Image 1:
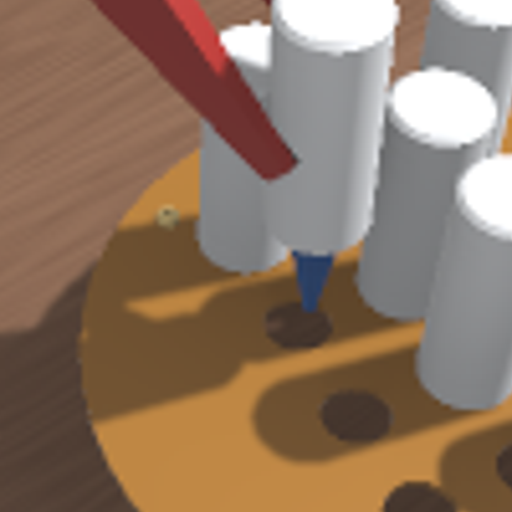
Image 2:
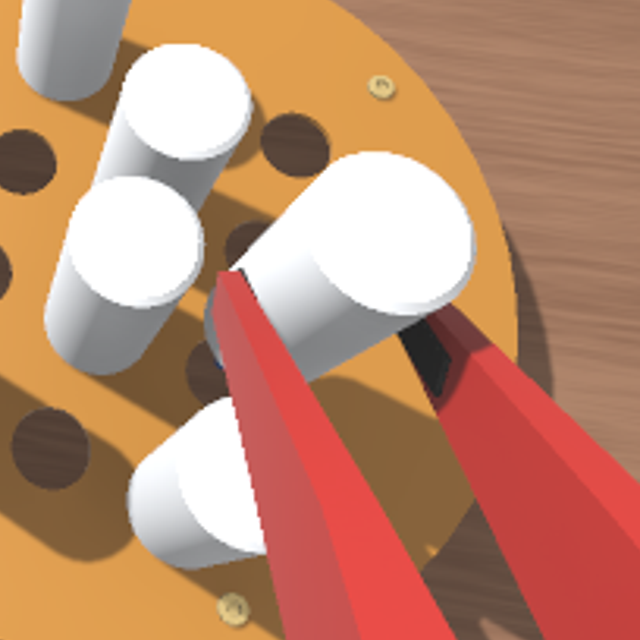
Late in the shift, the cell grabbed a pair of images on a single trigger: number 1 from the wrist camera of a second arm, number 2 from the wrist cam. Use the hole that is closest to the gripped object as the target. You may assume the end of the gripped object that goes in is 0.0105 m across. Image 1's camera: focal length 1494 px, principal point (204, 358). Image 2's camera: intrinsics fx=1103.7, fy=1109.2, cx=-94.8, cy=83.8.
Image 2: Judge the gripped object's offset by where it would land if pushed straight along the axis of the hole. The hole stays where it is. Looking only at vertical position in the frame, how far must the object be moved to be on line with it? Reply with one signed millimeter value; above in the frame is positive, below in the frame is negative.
-1 mm
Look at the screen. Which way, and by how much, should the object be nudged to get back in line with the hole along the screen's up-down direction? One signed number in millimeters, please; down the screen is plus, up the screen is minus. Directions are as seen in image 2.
+1 mm
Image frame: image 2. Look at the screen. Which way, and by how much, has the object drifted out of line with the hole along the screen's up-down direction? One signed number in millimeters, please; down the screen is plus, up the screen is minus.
-1 mm
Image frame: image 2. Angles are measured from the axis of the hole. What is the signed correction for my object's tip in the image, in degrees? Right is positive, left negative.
2°
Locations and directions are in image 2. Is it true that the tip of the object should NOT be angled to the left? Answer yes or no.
yes
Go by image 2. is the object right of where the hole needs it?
no
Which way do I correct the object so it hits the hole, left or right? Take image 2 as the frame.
right
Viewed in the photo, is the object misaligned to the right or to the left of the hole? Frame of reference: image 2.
Left
